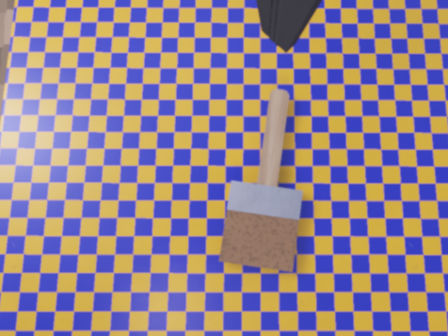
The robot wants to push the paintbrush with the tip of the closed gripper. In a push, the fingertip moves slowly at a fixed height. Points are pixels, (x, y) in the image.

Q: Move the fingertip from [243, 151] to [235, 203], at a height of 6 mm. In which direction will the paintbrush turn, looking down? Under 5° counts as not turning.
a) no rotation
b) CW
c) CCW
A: c
